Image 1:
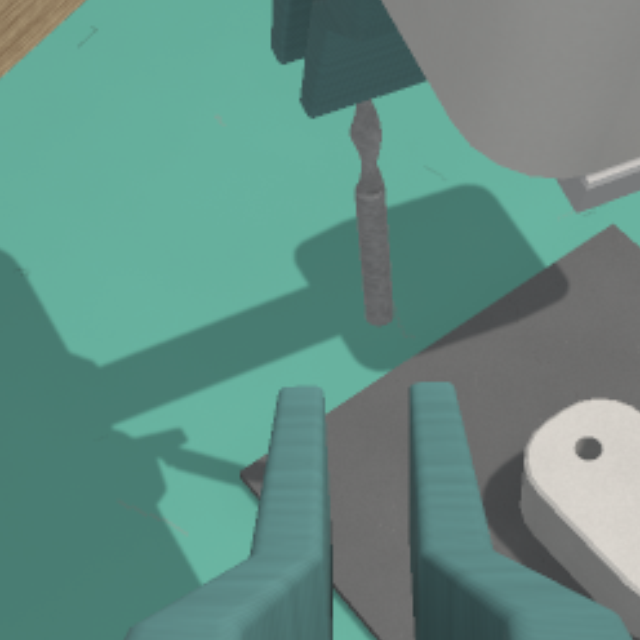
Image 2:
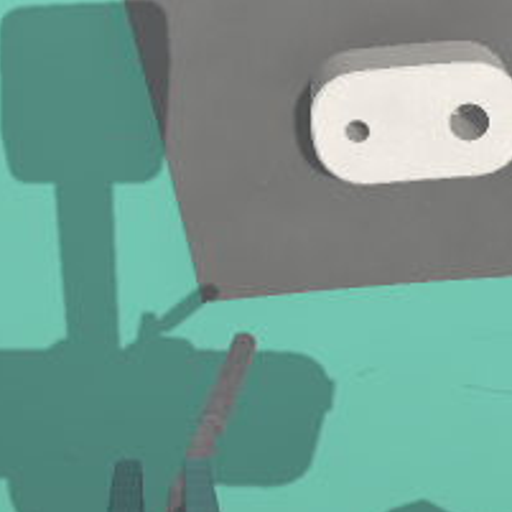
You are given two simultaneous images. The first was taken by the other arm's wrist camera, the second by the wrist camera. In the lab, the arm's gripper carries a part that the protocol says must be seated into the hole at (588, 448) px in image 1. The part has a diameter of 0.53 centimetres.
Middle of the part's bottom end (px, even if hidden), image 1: (379, 317)
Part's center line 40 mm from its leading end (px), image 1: (366, 151)
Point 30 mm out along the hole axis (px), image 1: (601, 366)
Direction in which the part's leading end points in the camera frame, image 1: [0.08, 0.62, 0.78]
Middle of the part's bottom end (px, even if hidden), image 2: (244, 341)
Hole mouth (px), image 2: (357, 131)
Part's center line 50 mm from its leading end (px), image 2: (185, 487)
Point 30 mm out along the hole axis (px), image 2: (362, 184)
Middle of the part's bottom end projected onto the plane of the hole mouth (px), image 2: (256, 251)
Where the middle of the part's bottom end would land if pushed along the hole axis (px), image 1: (386, 430)
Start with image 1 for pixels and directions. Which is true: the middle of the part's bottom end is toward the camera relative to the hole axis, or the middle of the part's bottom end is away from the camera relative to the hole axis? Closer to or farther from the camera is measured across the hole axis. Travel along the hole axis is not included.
Away
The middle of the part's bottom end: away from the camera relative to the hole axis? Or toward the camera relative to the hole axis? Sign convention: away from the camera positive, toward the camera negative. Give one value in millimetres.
2
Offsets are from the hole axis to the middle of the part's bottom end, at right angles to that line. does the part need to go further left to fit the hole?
no
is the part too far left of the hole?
yes
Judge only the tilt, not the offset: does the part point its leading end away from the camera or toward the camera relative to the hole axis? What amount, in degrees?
Toward, 8°
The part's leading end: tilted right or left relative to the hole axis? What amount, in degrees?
Right, 2°
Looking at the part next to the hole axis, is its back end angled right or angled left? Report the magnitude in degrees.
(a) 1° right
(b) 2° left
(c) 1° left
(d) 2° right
b
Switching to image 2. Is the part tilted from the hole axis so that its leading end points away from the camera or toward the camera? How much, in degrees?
Away, 3°
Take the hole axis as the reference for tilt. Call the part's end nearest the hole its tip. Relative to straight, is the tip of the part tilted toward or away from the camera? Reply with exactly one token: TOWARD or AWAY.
AWAY
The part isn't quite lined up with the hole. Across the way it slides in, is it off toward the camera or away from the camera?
away
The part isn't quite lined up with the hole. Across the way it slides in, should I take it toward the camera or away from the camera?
toward
